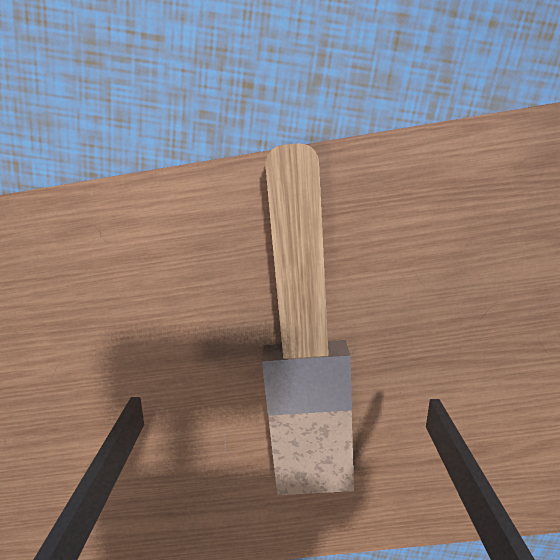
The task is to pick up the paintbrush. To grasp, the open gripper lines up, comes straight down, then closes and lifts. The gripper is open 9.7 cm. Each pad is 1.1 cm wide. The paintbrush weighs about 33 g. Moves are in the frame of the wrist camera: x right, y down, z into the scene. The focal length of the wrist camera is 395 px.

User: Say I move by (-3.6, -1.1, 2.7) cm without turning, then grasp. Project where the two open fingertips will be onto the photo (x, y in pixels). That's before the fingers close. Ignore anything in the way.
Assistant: (79, 361) and (315, 362)

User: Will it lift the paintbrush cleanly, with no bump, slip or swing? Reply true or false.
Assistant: false
